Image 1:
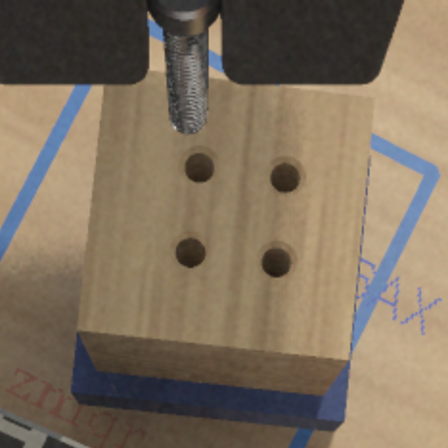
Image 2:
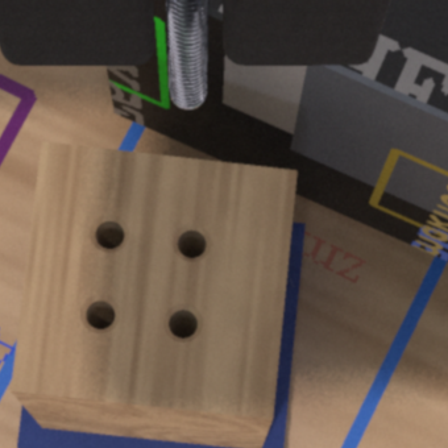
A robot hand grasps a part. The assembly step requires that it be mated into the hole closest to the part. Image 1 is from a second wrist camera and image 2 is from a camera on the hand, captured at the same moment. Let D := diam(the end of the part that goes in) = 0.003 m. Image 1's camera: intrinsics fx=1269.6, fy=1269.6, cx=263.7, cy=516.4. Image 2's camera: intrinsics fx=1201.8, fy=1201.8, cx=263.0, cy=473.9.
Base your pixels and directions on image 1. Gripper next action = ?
It's lined up and straight, so guide it straight in.
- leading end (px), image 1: x=188, y=117
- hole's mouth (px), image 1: x=190, y=251
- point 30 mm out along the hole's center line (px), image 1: x=188, y=160
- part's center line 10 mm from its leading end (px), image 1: x=186, y=64
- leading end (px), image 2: x=188, y=93
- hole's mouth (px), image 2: x=191, y=242
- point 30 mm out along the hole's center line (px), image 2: x=189, y=140
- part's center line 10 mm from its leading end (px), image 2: x=187, y=34
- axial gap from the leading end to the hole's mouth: 40.1 mm
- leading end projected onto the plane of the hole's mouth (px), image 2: x=191, y=243
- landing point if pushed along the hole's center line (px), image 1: x=190, y=250
